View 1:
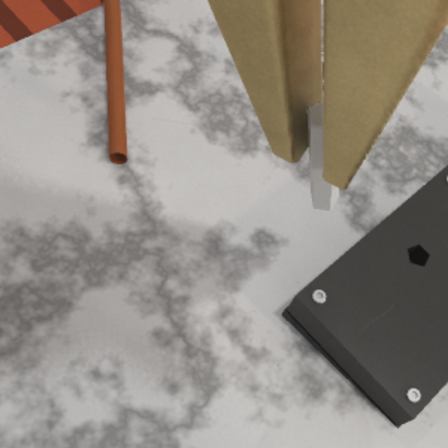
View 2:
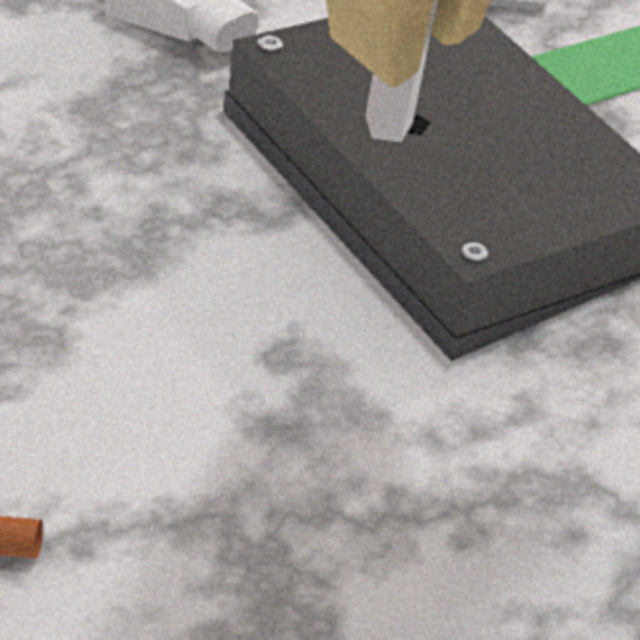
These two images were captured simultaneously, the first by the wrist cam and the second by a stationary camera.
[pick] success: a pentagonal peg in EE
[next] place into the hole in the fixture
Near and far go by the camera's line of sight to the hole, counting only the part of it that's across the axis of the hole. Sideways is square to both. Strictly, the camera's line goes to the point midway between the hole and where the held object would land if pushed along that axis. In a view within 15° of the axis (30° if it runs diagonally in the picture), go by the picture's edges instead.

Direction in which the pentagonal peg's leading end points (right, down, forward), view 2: [-0.16, 0.60, 0.78]
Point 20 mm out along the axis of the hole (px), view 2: (422, 38)
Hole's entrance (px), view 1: (418, 255)
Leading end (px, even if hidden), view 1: (324, 199)
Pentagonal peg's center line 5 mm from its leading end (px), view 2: (391, 107)
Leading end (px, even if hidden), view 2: (388, 126)

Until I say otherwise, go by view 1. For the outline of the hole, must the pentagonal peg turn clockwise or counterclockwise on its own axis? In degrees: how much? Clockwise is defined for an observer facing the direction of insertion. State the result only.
0°
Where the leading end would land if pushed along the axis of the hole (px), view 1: (300, 244)

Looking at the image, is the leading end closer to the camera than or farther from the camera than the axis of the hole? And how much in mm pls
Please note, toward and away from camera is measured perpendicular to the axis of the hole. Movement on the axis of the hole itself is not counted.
Closer, 25.0 mm

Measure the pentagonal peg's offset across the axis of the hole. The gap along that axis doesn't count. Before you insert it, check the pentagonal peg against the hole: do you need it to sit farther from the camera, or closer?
Farther
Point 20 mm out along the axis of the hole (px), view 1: (445, 227)
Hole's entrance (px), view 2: (409, 123)

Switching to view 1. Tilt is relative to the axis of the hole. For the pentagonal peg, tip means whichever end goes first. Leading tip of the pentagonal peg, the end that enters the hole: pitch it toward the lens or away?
Toward the lens

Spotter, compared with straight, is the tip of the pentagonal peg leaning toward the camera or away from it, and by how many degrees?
Away from the camera, 12°
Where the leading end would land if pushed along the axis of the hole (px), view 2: (369, 253)
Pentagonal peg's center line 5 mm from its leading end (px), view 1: (324, 190)
